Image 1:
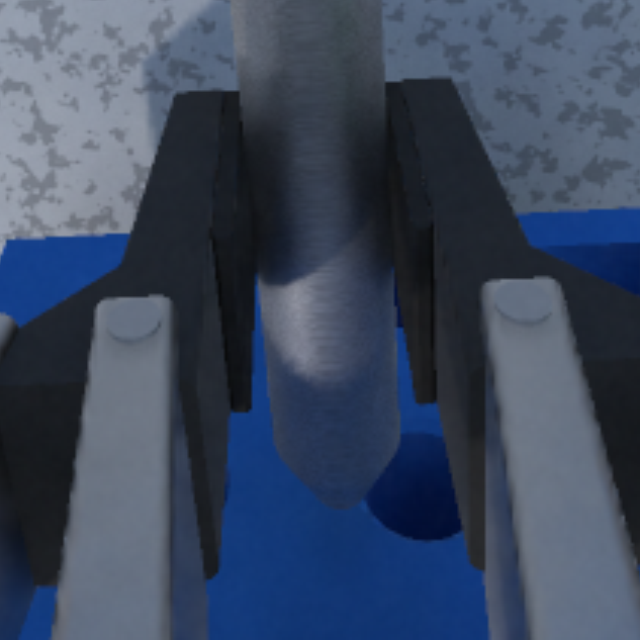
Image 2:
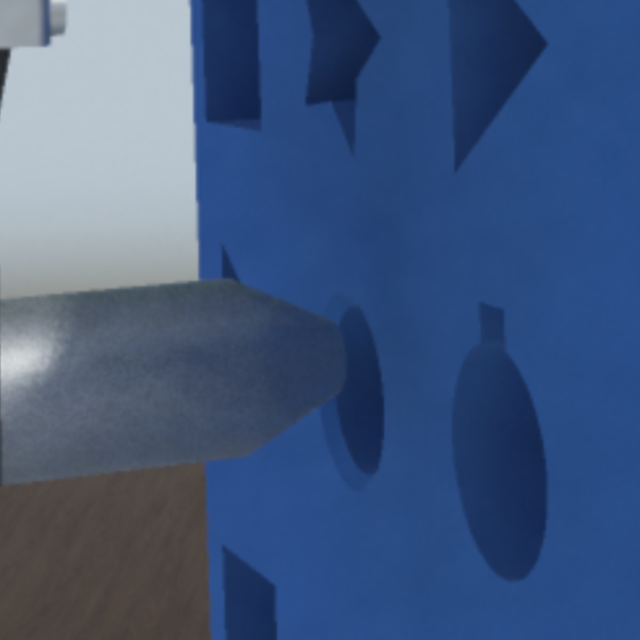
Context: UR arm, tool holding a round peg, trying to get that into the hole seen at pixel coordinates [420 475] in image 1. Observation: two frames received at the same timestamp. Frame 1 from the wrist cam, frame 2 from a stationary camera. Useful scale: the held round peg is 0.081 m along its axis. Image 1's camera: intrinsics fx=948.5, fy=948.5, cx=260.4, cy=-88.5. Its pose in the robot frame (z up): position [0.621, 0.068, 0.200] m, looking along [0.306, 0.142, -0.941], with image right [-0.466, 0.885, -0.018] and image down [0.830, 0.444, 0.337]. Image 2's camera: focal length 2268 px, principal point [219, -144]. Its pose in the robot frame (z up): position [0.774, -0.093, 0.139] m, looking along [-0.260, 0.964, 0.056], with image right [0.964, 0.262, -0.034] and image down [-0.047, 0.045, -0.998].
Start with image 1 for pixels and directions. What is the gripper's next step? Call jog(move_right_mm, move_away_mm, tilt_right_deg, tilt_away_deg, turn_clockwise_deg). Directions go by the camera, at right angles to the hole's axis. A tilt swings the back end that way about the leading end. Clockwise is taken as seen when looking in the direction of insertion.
jog(11.6, 6.6, 0, -1, 0)
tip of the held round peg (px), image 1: [340, 486]
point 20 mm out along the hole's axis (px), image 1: [418, 370]
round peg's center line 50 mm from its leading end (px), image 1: [318, 183]
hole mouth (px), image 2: [349, 390]
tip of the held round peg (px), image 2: [333, 356]
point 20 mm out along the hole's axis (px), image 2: [168, 407]
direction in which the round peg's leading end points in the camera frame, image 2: [0.95, -0.03, 0.30]
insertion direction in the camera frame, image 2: [0.96, -0.02, 0.29]
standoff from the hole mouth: 5.8 mm
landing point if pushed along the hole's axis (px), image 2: [387, 351]
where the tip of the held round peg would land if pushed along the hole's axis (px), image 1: [342, 516]
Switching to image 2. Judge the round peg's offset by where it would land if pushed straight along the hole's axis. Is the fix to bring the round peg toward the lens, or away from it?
Away from the lens, 12.9 mm.
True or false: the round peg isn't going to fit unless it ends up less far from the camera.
False
